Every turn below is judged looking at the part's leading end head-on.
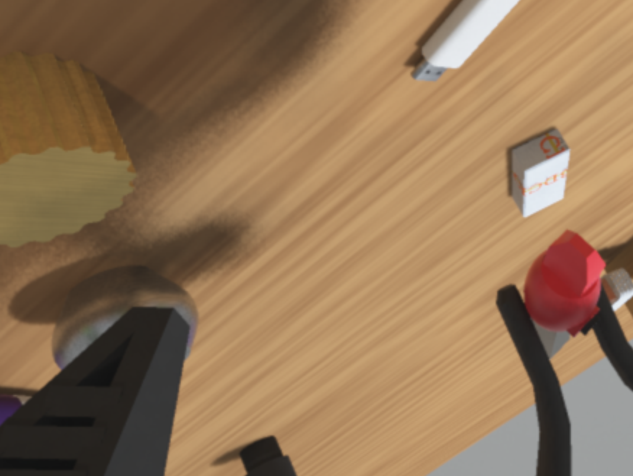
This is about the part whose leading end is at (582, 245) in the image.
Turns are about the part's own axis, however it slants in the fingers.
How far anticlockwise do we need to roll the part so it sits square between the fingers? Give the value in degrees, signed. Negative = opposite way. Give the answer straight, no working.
-17.8
